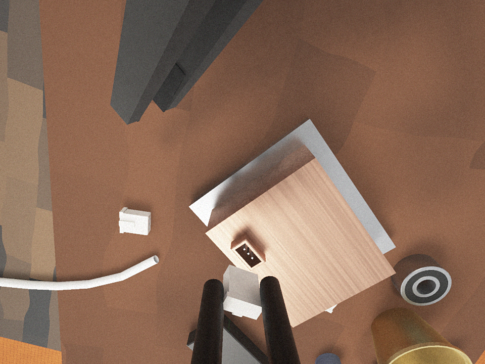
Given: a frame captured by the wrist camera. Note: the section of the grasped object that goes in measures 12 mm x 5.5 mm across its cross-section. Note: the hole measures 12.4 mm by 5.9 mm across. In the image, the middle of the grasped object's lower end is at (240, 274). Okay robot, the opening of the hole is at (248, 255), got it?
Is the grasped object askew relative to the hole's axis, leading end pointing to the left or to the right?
left
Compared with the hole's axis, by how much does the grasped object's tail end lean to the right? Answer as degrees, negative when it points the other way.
3
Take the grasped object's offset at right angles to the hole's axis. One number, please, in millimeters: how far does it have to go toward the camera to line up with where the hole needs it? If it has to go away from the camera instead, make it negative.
-5 mm
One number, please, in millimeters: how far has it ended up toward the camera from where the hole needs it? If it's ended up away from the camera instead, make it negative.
+5 mm
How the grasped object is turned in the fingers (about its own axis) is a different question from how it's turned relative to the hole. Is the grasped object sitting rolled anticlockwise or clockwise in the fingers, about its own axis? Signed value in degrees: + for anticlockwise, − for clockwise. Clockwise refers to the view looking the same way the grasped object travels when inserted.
-28
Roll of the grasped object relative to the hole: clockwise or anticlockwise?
anticlockwise
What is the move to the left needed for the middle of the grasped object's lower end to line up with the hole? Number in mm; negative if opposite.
-3
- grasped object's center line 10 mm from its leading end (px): (241, 294)
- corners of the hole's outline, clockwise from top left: (234, 249), (245, 243), (261, 261), (251, 268)
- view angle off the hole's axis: 36°
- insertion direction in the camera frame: [0.02, -0.36, 0.93]
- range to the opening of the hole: 12.9 cm
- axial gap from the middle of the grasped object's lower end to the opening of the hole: 19 mm
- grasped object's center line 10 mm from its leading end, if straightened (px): (239, 293)
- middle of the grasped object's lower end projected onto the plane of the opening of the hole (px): (241, 245)
